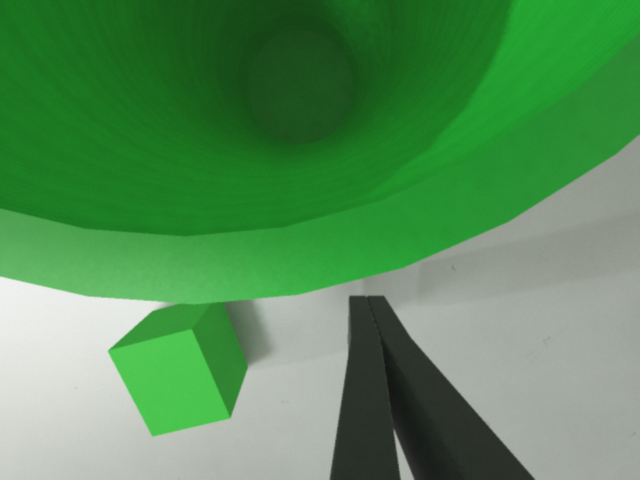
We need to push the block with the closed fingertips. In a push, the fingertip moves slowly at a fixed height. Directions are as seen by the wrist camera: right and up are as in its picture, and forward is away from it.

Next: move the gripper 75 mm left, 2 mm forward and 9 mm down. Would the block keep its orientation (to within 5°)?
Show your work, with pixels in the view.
The push goes from [365, 318] to [166, 339].
In the view, it goes mostly left.
The center of mass is at [187, 360].
The push's line passes above the center of mass.
Pushing left, above the center of mass, turns it counterclockwise.
Answer: No

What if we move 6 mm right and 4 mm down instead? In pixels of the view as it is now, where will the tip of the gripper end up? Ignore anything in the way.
[382, 328]

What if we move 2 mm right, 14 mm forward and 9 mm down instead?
[366, 332]
